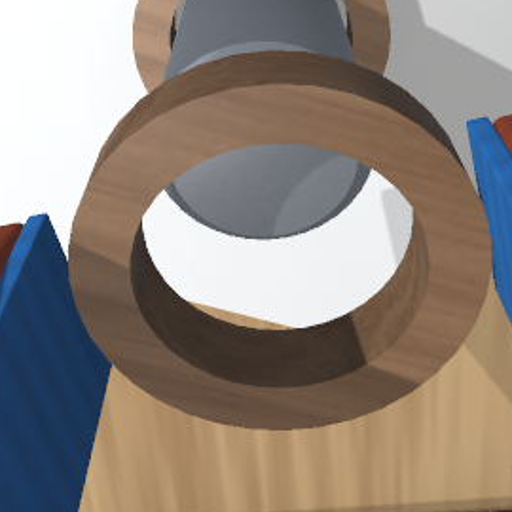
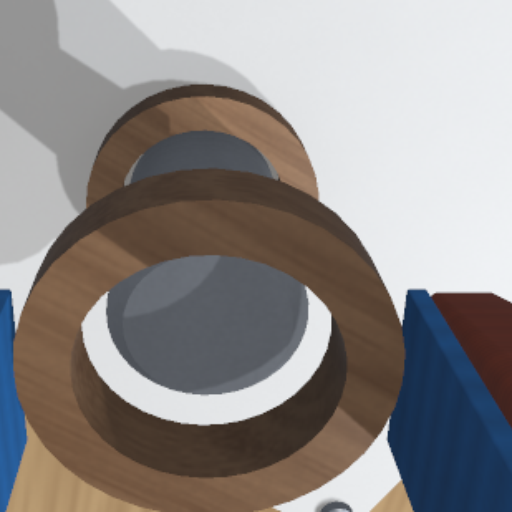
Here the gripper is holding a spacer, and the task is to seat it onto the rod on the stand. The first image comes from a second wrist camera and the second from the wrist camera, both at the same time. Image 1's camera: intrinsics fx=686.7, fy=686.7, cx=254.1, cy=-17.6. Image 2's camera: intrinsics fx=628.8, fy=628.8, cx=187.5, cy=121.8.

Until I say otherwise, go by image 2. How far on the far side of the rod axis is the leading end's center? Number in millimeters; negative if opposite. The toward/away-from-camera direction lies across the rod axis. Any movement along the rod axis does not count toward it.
-3.8
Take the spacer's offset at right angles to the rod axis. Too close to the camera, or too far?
Too close.
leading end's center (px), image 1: (277, 223)
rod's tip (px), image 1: (263, 157)
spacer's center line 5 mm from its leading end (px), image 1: (279, 263)
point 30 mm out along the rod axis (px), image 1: (267, 473)
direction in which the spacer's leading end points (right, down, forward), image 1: [0.00, -0.32, 0.95]
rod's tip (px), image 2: (207, 326)
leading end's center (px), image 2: (206, 328)
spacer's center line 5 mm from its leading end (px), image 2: (208, 364)
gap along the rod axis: 5.0 mm
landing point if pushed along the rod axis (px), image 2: (205, 296)
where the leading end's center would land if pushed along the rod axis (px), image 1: (275, 189)
